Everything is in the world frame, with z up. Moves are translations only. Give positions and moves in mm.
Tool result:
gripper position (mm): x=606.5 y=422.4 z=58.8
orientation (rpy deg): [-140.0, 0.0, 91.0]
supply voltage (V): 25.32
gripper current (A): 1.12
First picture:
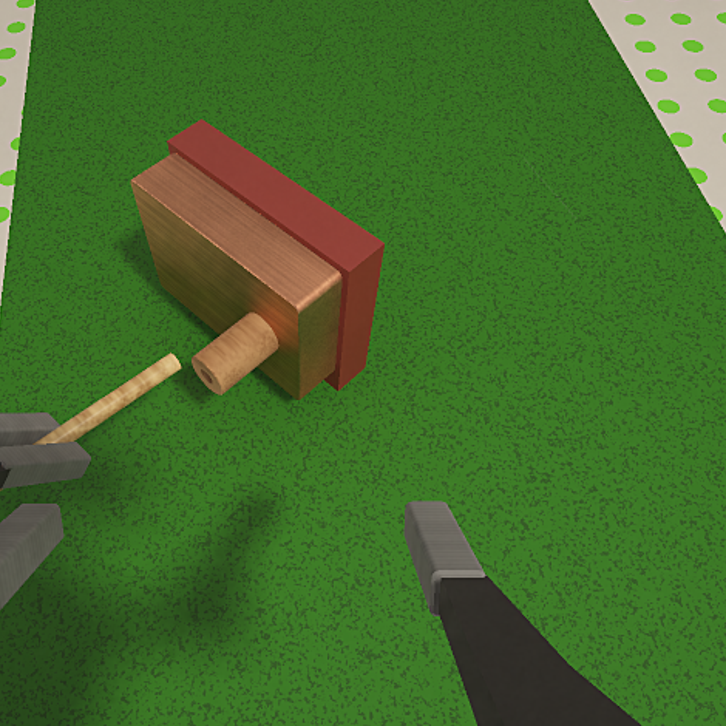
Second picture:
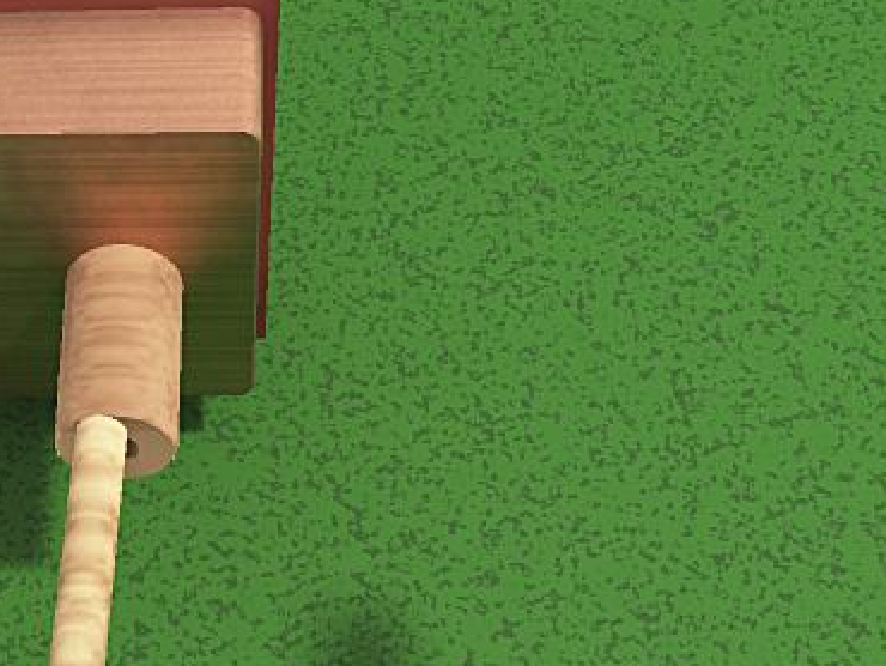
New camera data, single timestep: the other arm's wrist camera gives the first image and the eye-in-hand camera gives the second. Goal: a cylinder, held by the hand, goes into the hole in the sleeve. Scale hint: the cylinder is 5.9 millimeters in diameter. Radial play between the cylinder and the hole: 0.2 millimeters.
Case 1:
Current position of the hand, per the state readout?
x=606.5 y=422.4 z=58.8
